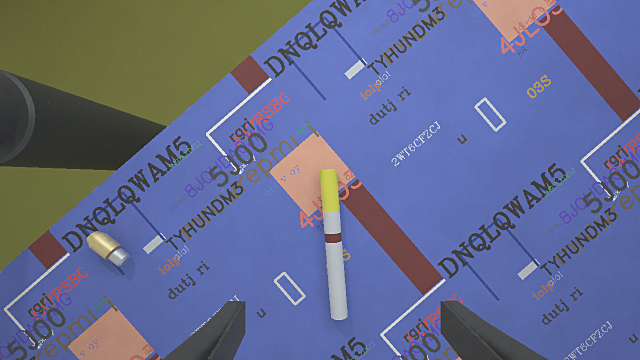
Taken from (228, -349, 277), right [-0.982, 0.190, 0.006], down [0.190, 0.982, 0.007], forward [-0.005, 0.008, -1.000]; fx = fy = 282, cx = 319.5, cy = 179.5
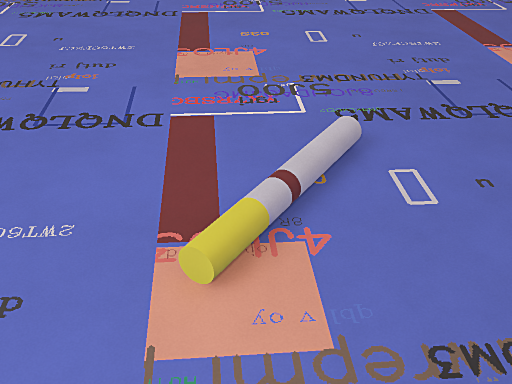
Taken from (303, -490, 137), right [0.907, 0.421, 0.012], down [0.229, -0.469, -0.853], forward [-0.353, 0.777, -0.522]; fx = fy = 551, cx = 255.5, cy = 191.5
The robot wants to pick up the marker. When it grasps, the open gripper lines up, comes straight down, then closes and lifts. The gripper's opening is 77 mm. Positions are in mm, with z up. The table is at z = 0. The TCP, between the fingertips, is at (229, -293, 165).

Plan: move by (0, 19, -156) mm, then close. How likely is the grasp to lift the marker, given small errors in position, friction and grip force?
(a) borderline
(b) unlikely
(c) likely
a

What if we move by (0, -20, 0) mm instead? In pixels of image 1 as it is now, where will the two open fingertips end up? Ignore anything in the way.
(235, 267) and (430, 267)

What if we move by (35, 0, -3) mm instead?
(163, 329) and (353, 329)

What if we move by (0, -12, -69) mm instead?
(269, 244) and (390, 244)

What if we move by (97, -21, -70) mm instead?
(117, 260) and (238, 260)

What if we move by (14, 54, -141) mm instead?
(282, 302) and (368, 302)

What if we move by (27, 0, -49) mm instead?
(221, 283) and (356, 283)
